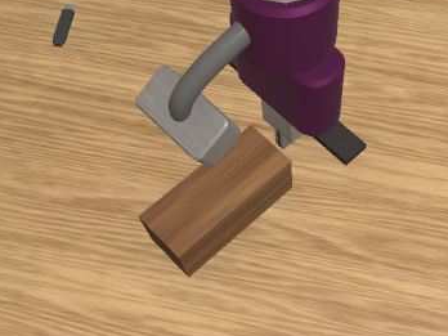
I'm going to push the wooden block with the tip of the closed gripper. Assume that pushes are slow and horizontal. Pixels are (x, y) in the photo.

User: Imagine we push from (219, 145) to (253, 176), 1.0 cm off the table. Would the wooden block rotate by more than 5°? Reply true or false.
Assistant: true
